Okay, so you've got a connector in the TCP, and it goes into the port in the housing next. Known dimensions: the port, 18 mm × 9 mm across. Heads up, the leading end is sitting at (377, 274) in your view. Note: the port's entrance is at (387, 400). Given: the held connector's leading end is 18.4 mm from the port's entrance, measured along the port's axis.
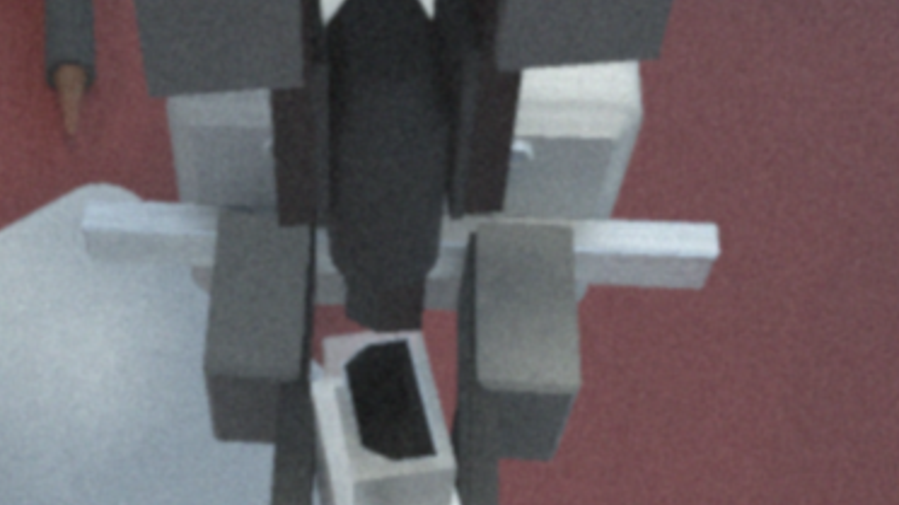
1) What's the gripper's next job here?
Twist the connector 6° anticlockwise, as seen from its tail end. Shift the connector 1.8 mm to the right and 6.1 mm nearer to the camera. Then push it straight in.
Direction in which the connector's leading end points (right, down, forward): [0.10, 0.60, 0.80]
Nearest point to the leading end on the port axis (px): (391, 316)
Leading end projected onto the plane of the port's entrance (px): (374, 360)
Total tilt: 0°
